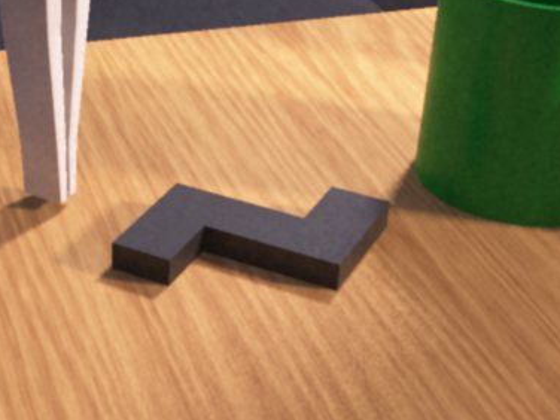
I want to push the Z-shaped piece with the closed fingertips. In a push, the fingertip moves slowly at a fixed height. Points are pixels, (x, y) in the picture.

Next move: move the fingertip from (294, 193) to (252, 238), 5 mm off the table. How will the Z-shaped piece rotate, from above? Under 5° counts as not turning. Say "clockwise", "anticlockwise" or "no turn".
no turn
